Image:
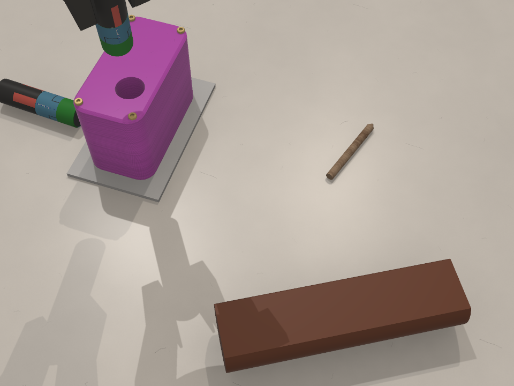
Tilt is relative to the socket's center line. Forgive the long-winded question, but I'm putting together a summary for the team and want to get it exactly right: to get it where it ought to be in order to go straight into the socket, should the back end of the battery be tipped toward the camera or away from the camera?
Away
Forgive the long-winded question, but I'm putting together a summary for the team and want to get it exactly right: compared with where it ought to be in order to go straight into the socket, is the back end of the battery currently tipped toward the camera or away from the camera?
Toward
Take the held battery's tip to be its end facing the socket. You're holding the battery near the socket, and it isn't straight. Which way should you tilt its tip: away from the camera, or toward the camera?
toward
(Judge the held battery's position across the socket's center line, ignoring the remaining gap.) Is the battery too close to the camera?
Yes.
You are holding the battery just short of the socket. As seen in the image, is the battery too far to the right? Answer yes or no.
No
